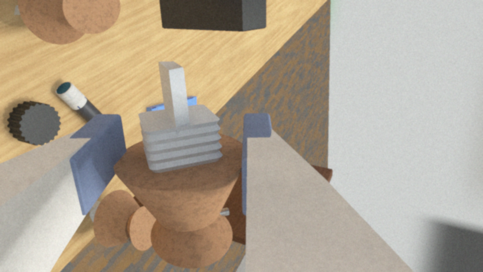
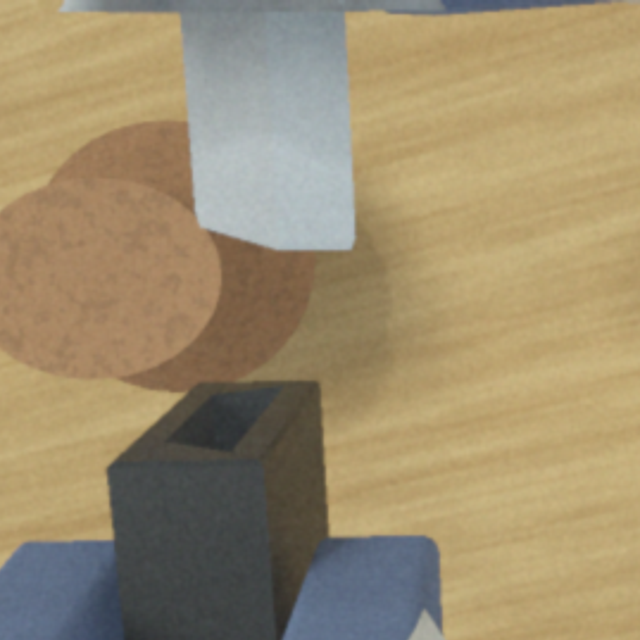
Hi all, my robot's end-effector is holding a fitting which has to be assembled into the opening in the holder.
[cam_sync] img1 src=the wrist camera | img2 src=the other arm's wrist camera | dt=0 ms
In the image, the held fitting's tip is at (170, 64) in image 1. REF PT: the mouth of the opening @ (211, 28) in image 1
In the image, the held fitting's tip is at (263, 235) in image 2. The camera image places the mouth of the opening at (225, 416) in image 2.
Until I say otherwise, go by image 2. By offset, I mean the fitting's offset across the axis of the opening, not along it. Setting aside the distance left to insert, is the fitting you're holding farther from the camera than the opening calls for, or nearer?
Farther
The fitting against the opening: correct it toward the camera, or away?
toward the camera
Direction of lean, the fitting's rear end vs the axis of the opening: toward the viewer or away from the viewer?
toward
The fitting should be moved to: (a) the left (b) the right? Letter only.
a
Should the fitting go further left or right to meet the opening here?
left
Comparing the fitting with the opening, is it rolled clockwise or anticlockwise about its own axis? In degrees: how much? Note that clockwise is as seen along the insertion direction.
32° anticlockwise
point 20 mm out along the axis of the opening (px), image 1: (215, 93)
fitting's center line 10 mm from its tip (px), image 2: (256, 116)
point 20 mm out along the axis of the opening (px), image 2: (203, 154)
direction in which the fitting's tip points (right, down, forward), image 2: [0.00, 0.93, 0.37]
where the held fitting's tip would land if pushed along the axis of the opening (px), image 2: (273, 373)
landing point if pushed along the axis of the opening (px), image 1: (166, 27)
